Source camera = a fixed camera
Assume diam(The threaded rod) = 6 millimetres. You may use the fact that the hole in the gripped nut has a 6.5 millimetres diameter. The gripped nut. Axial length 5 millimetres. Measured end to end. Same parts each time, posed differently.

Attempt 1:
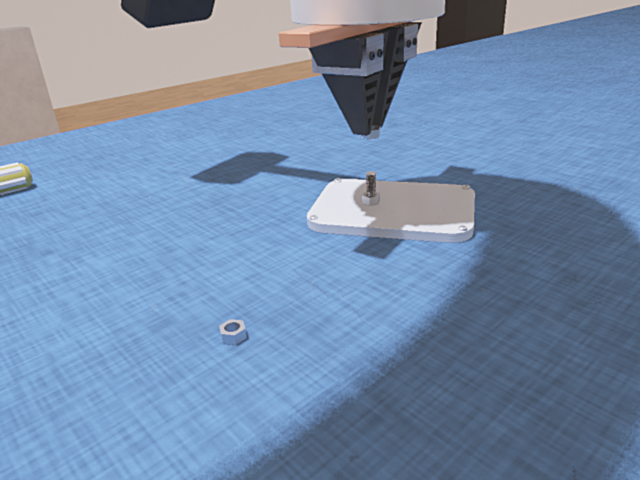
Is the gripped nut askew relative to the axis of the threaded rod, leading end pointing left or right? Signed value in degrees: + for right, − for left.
0

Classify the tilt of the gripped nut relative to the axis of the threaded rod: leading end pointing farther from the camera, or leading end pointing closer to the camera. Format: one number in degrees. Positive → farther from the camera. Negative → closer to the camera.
+4

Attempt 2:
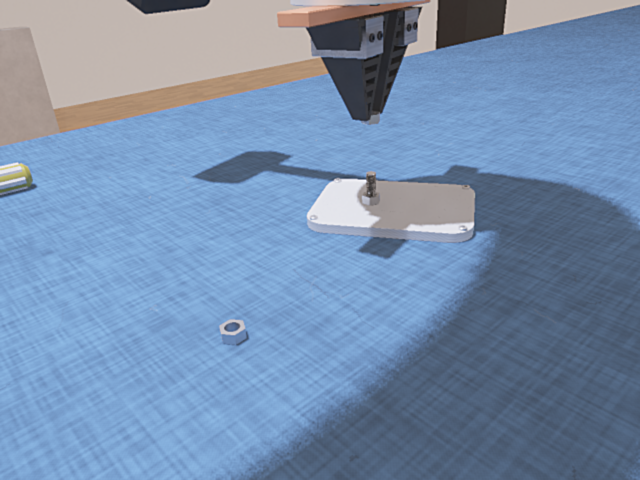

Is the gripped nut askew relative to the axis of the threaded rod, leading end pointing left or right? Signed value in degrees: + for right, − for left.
0

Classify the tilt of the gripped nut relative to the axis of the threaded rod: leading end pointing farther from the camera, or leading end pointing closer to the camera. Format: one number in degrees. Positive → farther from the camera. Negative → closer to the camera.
0

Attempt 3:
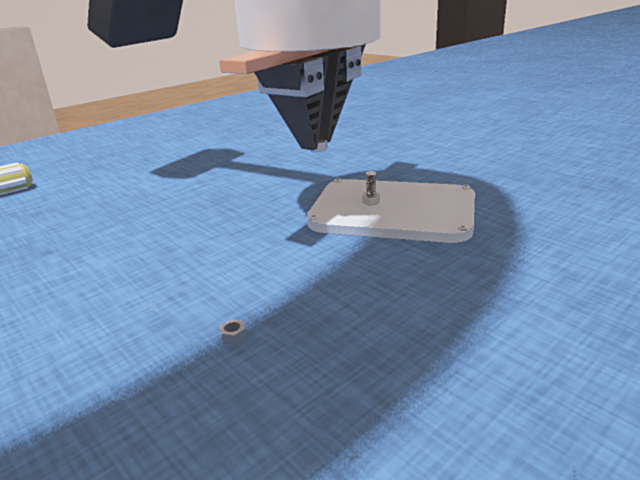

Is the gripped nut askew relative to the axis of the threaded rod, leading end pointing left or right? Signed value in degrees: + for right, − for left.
+7

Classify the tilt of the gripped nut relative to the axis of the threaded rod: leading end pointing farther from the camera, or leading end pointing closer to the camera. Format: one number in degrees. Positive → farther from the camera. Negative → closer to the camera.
-4

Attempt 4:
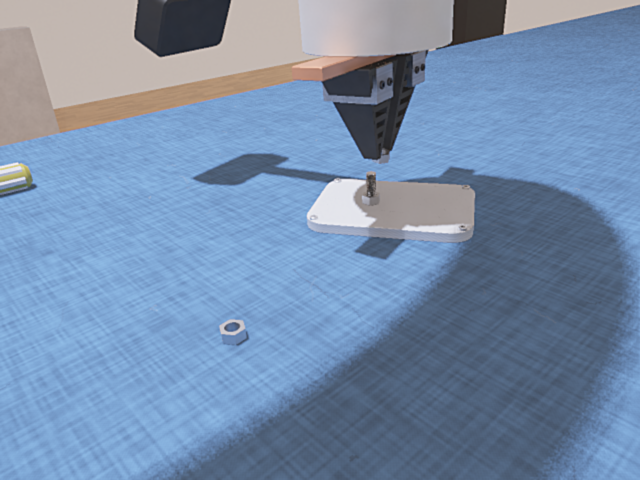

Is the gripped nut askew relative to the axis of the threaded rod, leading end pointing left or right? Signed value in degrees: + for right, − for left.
-2

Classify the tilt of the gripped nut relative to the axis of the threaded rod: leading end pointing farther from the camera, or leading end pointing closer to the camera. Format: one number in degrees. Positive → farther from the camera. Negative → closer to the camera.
+6

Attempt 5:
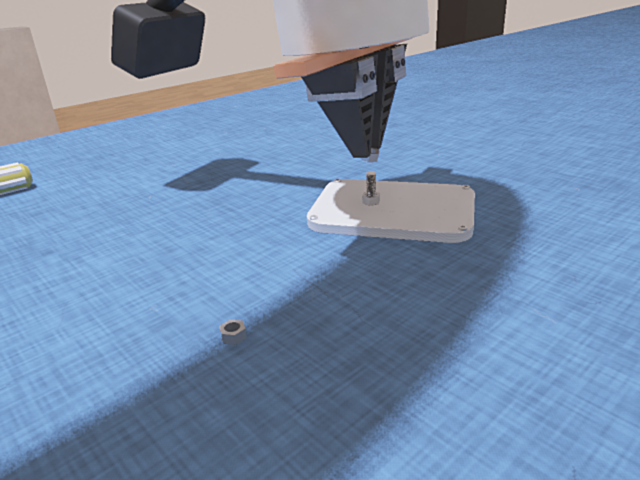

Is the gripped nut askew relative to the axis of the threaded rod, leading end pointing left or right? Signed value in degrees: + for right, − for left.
-9

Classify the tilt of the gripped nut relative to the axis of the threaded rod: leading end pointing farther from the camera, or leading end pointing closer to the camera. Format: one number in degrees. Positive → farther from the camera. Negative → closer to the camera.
+5

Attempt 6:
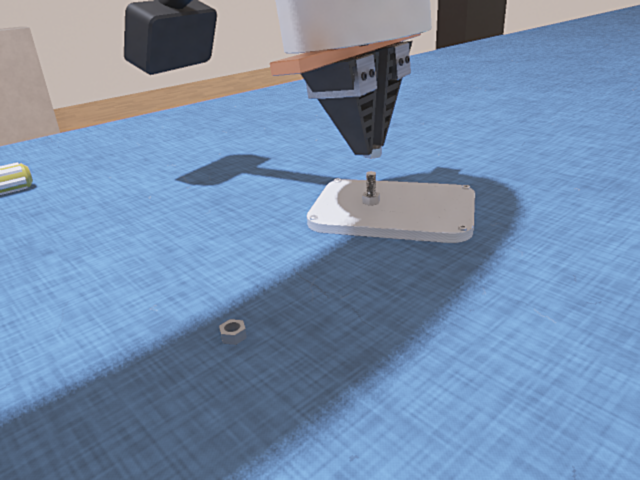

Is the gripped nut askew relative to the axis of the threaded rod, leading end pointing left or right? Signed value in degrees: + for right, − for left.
+2

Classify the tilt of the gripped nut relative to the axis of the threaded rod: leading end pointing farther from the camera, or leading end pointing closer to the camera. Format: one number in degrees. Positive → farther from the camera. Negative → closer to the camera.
-2

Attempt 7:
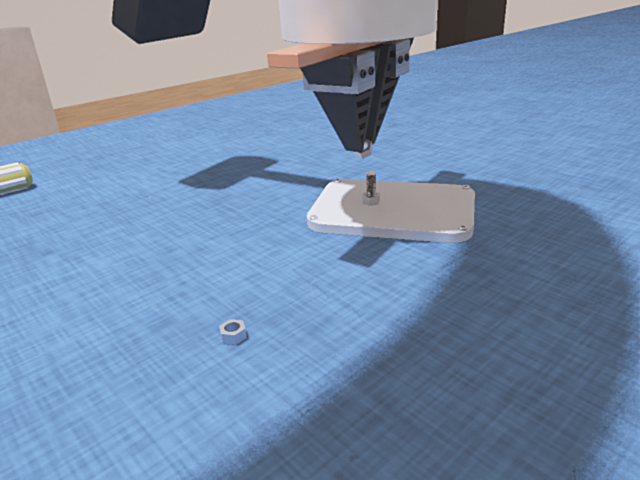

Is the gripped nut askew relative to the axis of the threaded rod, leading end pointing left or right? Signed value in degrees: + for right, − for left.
+11

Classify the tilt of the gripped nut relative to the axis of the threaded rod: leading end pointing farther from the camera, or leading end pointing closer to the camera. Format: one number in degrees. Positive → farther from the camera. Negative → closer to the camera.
+31

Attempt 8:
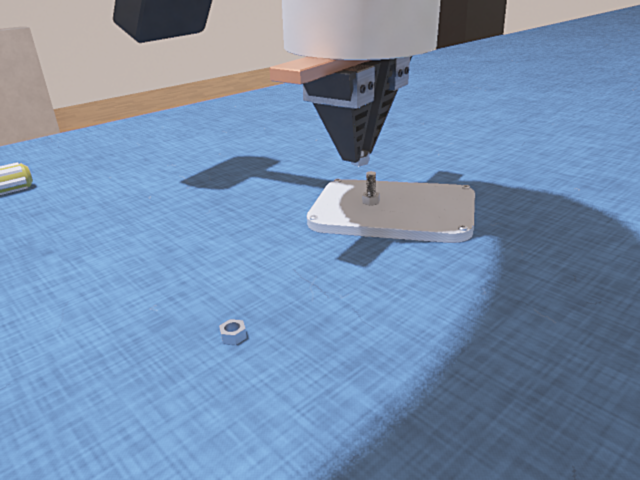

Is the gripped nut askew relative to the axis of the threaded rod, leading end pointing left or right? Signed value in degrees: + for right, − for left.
+5

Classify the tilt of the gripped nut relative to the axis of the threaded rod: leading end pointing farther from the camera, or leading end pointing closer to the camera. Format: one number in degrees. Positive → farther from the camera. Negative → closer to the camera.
+10
